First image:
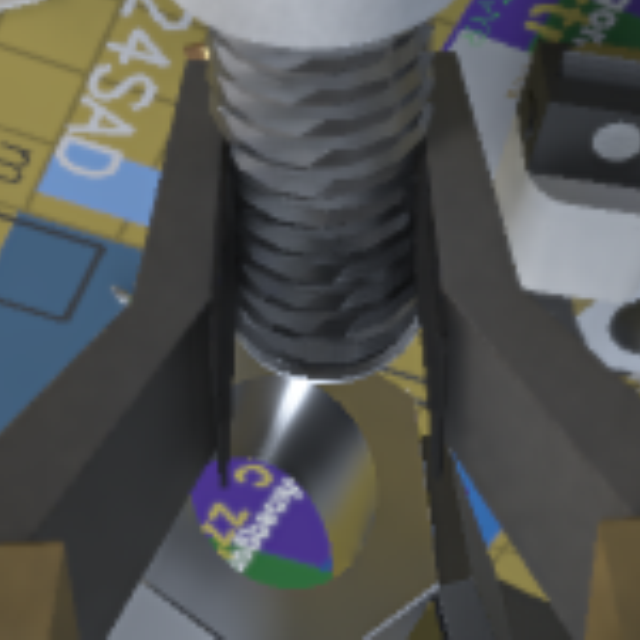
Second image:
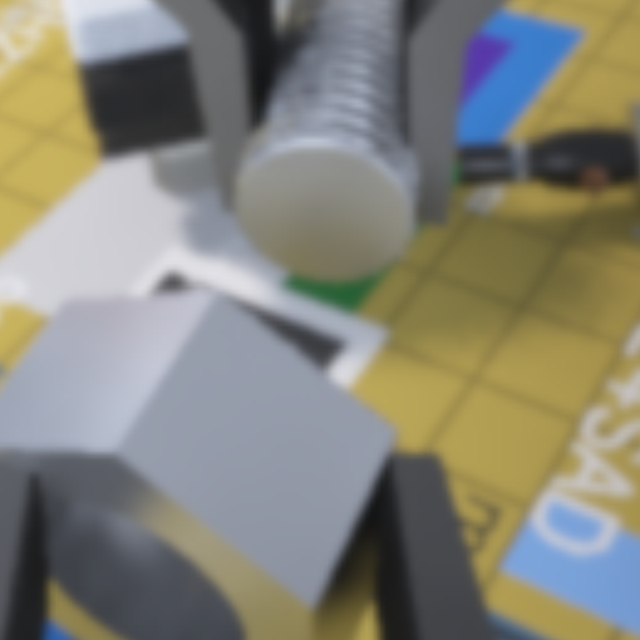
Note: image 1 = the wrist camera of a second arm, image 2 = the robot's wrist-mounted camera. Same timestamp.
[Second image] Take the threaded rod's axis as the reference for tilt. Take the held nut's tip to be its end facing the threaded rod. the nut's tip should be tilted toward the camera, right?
no
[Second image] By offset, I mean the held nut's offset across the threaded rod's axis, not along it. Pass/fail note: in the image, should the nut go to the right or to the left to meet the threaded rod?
To the right
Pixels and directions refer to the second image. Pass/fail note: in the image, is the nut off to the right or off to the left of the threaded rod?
Off to the left
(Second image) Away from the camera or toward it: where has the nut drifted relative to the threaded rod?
Away from it
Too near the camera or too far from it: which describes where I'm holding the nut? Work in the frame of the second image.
Too far from it.
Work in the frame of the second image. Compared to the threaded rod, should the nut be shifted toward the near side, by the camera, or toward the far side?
Toward the near side, 3 mm.
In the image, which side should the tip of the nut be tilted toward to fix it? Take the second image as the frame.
Left
